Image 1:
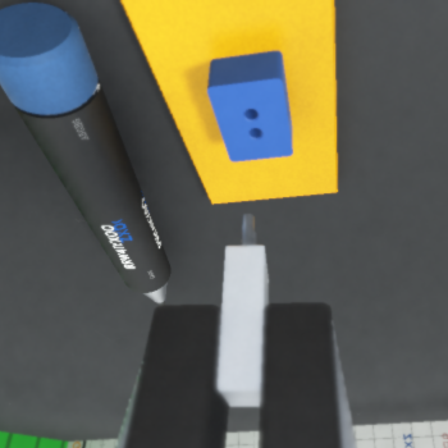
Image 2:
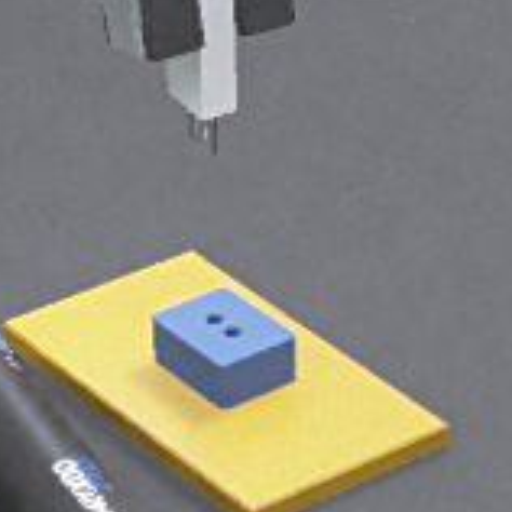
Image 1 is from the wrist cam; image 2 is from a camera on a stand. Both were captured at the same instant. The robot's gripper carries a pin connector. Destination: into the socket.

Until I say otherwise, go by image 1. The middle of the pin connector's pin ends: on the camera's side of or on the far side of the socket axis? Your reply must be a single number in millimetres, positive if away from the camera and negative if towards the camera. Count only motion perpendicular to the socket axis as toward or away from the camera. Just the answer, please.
-5.1
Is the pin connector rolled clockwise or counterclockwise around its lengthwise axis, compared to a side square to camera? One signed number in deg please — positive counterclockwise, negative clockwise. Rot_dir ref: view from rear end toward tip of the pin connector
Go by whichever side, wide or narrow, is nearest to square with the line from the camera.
7
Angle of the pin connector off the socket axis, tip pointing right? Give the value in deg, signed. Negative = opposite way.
0
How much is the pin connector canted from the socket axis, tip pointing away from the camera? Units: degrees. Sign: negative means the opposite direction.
0
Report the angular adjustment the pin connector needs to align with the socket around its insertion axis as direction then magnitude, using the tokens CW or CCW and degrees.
CCW 6
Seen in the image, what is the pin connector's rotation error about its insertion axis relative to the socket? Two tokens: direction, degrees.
clockwise 6
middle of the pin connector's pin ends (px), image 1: (249, 225)
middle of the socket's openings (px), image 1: (253, 124)
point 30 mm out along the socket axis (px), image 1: (249, 239)
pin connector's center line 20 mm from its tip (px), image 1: (246, 331)
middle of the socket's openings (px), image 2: (223, 325)
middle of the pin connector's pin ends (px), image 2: (204, 145)
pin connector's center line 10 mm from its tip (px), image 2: (201, 88)
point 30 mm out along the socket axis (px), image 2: (216, 162)
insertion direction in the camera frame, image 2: [0.00, 0.83, 0.56]
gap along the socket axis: 30.6 mm
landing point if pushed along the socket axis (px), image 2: (210, 310)
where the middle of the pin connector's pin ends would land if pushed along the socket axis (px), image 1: (253, 104)
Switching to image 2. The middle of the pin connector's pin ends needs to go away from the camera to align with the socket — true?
no
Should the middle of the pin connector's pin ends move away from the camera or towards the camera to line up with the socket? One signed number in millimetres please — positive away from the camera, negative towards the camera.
-4.7
